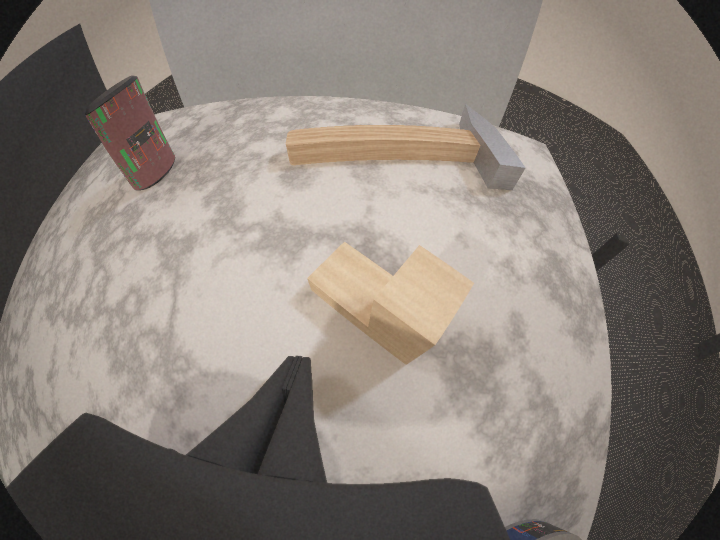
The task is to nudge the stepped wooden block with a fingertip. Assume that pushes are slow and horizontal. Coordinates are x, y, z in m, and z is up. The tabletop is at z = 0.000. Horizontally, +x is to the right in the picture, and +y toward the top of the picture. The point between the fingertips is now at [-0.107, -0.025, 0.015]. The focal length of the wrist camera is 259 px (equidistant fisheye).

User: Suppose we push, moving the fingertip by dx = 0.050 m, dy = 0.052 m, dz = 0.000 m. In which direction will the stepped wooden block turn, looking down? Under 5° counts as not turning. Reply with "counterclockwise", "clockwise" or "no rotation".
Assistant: clockwise

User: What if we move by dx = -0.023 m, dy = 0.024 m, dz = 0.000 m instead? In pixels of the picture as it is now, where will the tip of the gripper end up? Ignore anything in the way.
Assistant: [264, 323]

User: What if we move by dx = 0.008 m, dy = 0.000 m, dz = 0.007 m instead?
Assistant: [312, 367]

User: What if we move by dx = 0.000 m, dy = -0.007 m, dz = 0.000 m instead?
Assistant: [299, 380]
